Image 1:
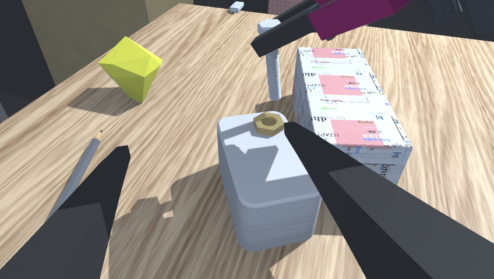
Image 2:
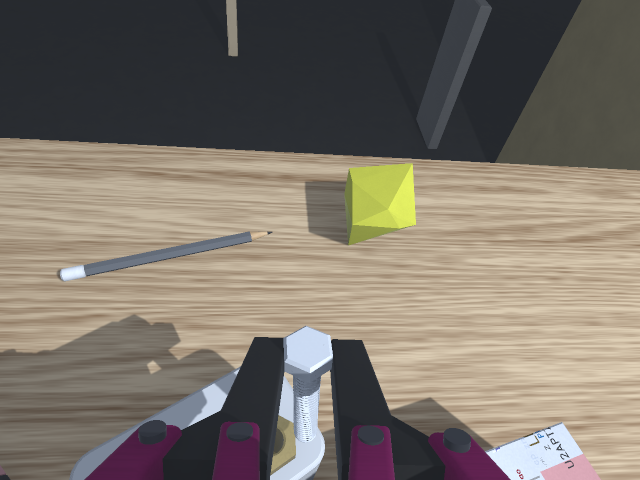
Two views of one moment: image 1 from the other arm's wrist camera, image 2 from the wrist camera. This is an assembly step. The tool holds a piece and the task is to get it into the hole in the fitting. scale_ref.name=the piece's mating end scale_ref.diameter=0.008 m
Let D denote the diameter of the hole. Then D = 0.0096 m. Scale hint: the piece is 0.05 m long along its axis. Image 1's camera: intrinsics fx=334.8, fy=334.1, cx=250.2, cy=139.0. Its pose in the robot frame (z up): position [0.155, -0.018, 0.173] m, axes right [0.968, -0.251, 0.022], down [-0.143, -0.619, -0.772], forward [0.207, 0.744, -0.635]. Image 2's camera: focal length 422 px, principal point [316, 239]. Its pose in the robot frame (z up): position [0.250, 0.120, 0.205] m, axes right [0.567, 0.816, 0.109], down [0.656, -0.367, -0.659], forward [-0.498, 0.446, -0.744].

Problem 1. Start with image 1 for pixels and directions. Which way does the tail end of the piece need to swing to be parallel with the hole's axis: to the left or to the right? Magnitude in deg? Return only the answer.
right, 7.5°
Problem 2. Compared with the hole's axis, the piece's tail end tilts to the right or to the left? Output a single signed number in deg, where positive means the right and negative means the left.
-7.5
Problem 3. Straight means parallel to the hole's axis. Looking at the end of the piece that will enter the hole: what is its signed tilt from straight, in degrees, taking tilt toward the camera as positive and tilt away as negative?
-2.7°
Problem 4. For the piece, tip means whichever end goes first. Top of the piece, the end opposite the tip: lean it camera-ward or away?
Away
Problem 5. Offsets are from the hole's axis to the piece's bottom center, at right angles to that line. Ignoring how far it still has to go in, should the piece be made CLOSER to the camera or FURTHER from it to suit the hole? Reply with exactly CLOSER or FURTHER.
CLOSER
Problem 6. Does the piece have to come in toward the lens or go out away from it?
in
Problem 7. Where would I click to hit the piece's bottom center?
[275, 97]
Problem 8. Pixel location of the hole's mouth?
[268, 120]
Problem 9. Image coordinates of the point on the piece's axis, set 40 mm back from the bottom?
[270, 39]
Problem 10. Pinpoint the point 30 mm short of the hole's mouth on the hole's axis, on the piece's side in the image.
[271, 79]
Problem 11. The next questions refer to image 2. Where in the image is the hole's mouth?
[270, 439]
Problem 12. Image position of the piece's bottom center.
[305, 431]
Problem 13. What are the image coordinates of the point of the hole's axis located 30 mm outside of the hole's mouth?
[273, 409]
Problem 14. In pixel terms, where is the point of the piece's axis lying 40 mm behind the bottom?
[307, 366]
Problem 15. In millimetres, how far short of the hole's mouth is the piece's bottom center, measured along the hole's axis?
10.9 mm
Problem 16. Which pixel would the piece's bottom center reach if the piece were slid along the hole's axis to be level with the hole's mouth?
[302, 441]
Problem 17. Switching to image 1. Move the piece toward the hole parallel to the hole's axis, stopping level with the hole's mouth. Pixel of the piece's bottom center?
[274, 111]
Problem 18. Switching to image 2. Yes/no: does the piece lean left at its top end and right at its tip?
yes
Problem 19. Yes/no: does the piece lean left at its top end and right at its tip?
yes
